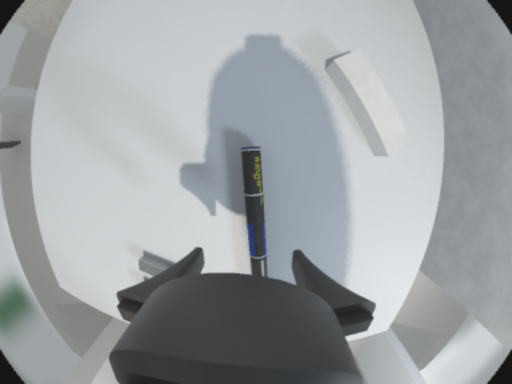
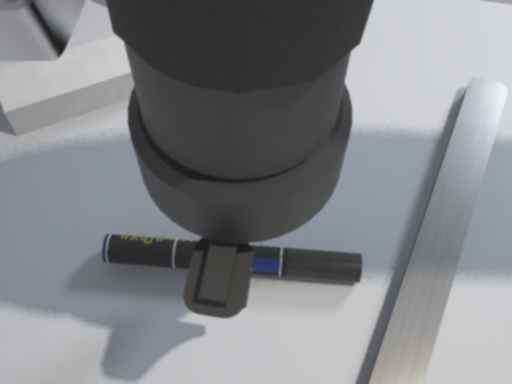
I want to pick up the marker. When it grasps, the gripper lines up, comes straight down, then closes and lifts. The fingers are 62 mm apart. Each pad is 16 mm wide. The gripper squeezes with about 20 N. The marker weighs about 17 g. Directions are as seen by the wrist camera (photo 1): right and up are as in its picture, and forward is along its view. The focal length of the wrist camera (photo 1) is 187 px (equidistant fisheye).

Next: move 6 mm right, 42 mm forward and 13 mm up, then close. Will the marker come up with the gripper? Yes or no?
Yes
